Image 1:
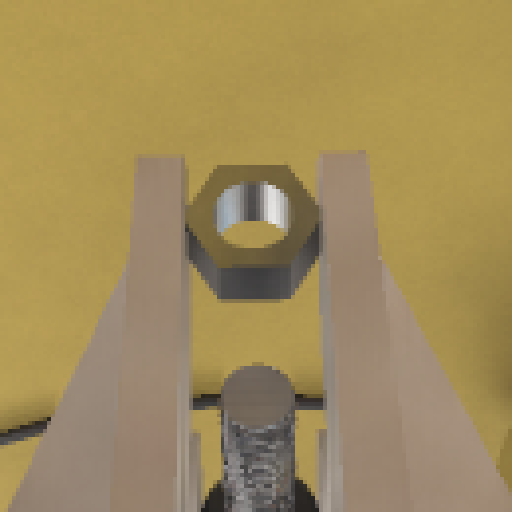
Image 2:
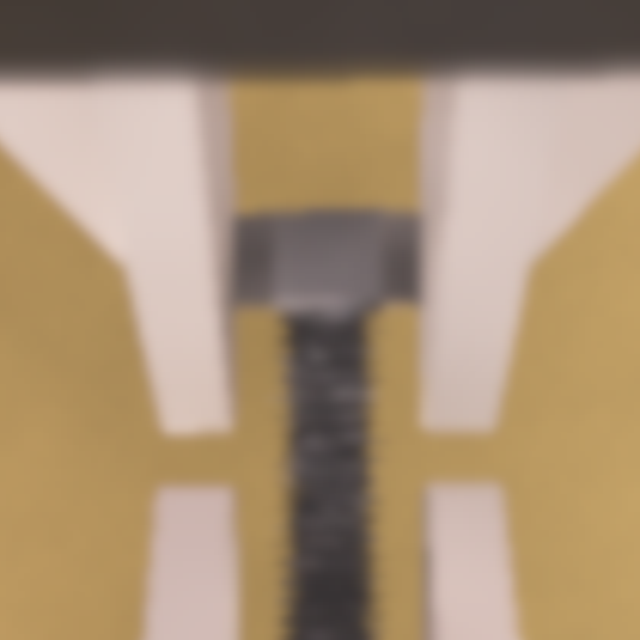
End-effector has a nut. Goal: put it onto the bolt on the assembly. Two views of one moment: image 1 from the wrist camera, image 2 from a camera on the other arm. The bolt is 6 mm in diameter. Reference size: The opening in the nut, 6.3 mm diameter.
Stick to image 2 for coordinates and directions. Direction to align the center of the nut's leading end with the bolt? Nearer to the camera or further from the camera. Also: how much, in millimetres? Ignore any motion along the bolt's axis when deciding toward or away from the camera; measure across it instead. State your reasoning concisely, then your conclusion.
Image 2: leading end at x=328, y=308, bolt at x=328, y=301
Image 1: leading end at x=254, y=252, bolt at x=257, y=396
Let g be the gap along the axis, d the offset away from image 2's camera, and s the offset to the right in image 2
s ≈ 0.0 mm
In image 2 it looks -0.3 mm out along the axis: 1.0 g - 0.04 d = -0.3
In image 1 it looks 11.4 mm out along the axis: 0.51 g + 0.86 d = 11.4
Solving: g = 0.2 mm, d = 13.1 mm
Answer: Nearer, 13.1 mm
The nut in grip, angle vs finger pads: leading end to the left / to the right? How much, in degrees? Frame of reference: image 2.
0°
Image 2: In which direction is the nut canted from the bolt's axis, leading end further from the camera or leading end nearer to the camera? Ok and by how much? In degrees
0°
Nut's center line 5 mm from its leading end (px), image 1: x=252, y=215
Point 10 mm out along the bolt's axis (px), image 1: x=255, y=325
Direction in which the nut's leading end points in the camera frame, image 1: [0.06, 0.58, 0.81]
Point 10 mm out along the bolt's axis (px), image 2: x=326, y=104
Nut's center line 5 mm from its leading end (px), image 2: x=326, y=216
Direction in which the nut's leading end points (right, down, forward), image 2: [0.01, 1.00, 0.03]
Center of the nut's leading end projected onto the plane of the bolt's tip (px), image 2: x=328, y=311
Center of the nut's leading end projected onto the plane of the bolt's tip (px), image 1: x=254, y=253
